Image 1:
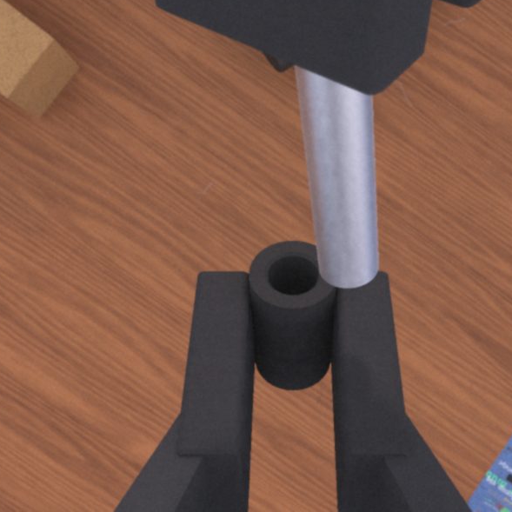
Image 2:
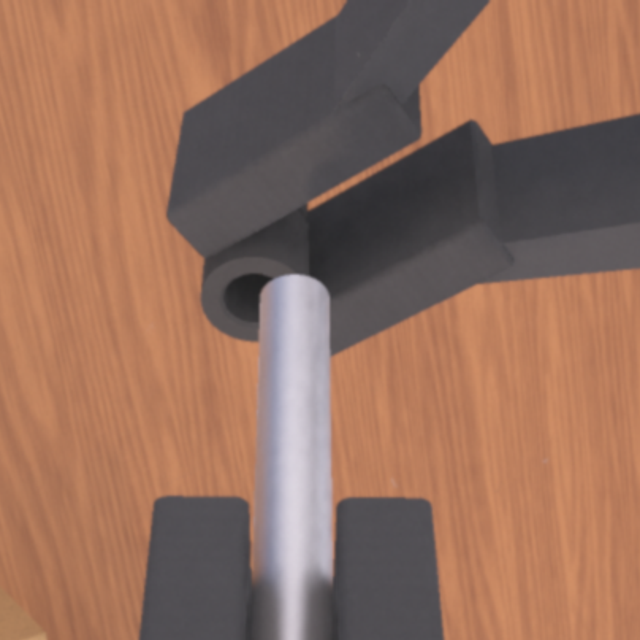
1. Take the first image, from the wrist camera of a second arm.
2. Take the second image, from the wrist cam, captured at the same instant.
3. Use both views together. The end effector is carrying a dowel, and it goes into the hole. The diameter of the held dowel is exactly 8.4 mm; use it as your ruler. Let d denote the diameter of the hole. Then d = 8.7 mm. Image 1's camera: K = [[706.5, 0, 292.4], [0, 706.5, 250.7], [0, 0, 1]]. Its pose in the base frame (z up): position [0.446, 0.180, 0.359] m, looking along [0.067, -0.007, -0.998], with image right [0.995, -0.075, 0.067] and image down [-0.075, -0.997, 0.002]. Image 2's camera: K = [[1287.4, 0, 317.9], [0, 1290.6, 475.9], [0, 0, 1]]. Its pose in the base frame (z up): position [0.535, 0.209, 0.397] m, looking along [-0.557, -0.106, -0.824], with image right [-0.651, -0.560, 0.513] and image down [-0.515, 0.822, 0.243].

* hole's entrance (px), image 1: (292, 273)
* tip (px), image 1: (348, 266)
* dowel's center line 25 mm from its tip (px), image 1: (336, 115)
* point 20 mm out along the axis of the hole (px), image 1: (292, 186)
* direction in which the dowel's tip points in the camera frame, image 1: [0.11, 0.72, 0.69]
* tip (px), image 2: (294, 299)
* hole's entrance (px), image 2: (254, 300)
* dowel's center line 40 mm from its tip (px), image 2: (292, 583)
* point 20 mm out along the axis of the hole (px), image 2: (250, 400)
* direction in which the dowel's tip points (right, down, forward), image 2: [0.00, -0.82, 0.58]
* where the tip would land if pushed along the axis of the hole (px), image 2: (295, 218)
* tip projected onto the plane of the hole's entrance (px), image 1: (342, 334)
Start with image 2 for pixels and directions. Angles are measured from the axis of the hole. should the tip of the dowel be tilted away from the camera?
yes
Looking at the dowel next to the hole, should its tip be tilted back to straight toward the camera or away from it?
Its tip should be tilted back away from the camera.
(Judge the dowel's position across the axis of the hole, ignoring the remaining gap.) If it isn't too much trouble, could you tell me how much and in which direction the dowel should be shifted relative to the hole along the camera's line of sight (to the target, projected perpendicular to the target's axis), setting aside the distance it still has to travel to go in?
13.9 mm away from the camera
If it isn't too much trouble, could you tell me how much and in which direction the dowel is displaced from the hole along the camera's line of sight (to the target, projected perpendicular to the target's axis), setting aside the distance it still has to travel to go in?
13.9 mm toward the camera
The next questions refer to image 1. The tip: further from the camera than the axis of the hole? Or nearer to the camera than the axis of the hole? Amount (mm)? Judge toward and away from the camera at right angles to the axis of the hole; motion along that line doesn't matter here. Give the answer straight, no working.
nearer, 12.1 mm
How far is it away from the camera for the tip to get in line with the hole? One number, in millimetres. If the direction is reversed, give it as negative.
12.1
